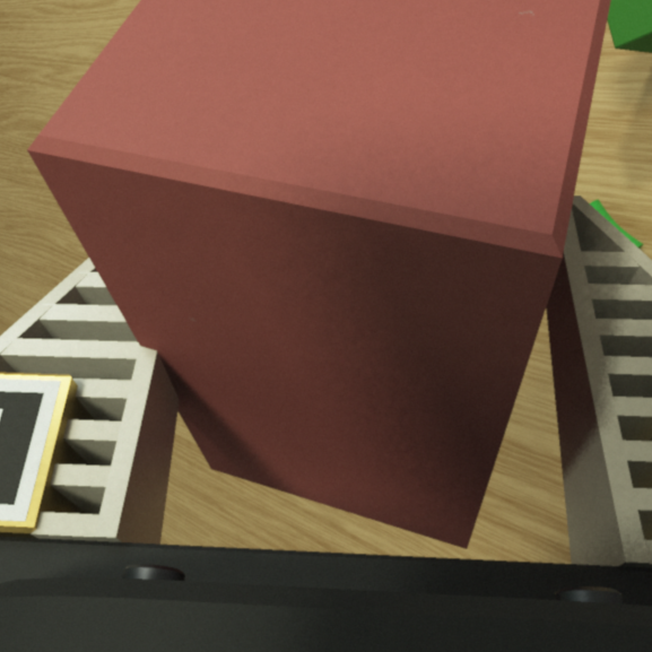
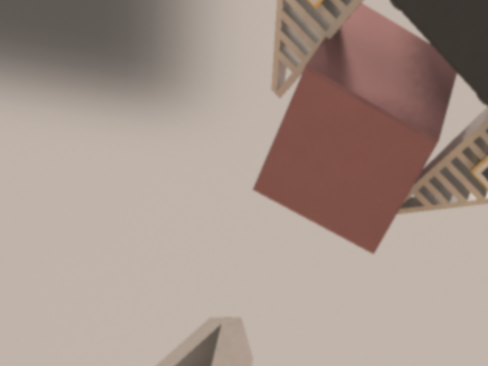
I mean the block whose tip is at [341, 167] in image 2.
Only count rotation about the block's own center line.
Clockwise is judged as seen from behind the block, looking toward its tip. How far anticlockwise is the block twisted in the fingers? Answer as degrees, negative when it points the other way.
-16
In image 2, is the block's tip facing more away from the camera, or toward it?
toward
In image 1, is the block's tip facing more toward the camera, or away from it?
away
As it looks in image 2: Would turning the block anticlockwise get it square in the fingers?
no
